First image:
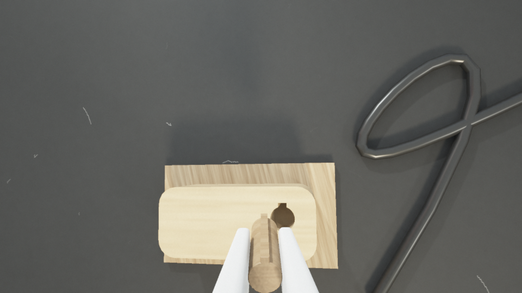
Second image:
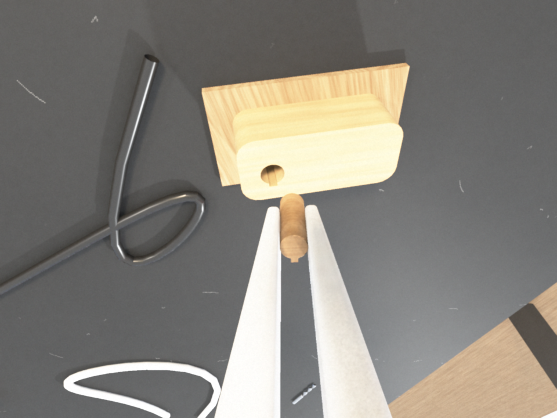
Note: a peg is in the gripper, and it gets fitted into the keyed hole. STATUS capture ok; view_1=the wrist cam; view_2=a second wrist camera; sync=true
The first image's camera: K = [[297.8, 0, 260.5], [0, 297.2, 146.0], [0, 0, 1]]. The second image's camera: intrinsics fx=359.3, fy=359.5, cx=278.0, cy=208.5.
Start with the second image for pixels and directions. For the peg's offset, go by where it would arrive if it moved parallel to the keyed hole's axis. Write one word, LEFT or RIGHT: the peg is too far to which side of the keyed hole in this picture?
RIGHT
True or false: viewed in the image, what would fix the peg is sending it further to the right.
False
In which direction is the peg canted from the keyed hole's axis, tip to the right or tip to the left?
right
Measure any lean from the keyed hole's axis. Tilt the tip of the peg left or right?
Left
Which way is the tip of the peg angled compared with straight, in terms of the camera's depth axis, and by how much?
Away from the camera, 15.4°
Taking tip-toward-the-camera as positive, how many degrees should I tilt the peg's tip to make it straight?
15.4 degrees
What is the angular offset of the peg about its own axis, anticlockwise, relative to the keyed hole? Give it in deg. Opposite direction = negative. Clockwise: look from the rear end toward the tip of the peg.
-1.0
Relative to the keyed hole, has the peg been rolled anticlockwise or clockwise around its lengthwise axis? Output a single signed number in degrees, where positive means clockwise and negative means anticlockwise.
1.0
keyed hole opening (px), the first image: (282, 218)
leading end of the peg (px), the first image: (264, 229)
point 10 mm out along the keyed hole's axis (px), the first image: (280, 223)
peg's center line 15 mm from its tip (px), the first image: (264, 250)
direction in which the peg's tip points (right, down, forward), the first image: [0.00, -0.17, 0.98]
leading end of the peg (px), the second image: (291, 203)
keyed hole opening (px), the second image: (272, 174)
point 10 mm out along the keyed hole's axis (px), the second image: (275, 189)
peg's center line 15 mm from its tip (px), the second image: (292, 224)
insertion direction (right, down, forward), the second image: [-0.15, -0.68, 0.71]
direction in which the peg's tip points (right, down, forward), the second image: [0.01, -0.50, 0.87]
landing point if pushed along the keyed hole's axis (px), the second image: (283, 171)
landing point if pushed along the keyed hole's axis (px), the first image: (271, 219)
